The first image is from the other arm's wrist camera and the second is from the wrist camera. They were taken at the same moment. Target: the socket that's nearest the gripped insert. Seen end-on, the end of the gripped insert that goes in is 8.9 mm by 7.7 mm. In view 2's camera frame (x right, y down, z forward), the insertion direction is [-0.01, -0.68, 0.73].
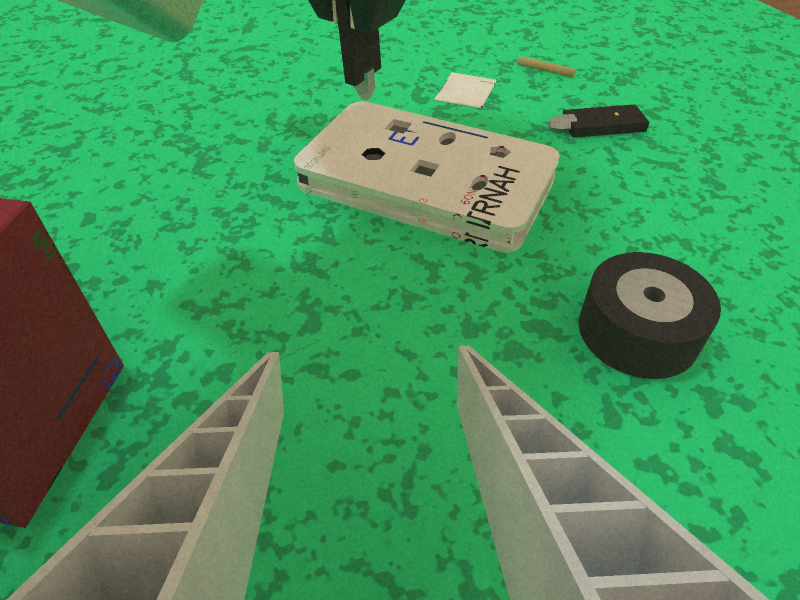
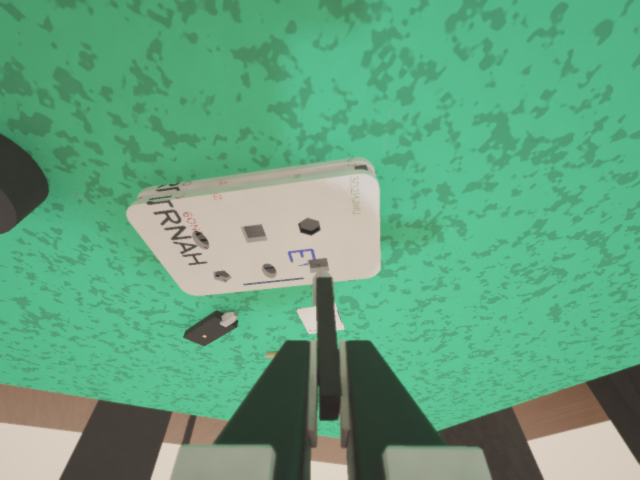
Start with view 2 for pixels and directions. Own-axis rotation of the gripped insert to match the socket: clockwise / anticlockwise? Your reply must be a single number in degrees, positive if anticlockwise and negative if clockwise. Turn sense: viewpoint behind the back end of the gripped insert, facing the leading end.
9
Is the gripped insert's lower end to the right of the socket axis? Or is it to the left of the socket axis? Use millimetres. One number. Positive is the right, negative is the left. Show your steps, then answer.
Leading end at x=322, y=273, socket at x=309, y=226
Gap along the axis ≈ 24.0 mm
Pushed straight in, it lands at x=321, y=232
Its miss has a component of 11.9 px to the right
Scale that way ≈ 2.27 px/mm
Offset = 11.9 / 2.27 = 5.2 mm
Final answer: 5.2
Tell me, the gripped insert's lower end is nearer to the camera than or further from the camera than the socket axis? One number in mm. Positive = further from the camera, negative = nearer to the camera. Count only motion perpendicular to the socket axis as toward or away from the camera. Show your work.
View 2: leading end at x=322, y=273, socket at x=309, y=226
View 1: leading end at x=365, y=97, socket at x=373, y=153
Let g be the gap along the axis, d the offset away from view 2's camera, and s the offset to the right in view 2
s ≈ 5.2 mm
In view 2 it looks 17.7 mm out along the axis: 0.65 g + 0.76 d - 0.02 s = 17.7
In view 1 it looks -2.3 mm across the axis (right is positive): 0.61 d - 0.79 s = -2.3
Solving: g = 23.9 mm, d = 3.0 mm
Final answer: 3.0
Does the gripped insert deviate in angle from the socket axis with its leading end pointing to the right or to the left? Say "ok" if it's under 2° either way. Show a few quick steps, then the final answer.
Leading end at x=322, y=273
30 mm back along its center line: x=326, y=345
If it were straight, that would be at x=323, y=347
The difference has a component of 2.3 px to the right
At about 3.24 px/mm, that's 2.3 / 3.24 = 0.7 mm
Its back end leans asin(0.7 / 30) = 1° that way, so its leading end points to the left
Final answer: ok
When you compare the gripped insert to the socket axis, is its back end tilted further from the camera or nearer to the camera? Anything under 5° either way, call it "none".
none
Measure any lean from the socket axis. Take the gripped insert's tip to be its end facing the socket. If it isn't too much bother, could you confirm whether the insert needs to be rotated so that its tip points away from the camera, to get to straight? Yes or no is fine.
No
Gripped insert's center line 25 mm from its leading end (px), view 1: x=360, y=38
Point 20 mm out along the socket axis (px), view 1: x=371, y=112
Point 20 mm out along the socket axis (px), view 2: x=308, y=260
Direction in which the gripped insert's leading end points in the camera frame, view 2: [-0.04, -0.65, 0.76]
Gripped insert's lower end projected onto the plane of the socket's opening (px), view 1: x=368, y=147
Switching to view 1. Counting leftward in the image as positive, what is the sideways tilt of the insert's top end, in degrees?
2°
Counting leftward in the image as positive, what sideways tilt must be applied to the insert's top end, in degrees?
-2°
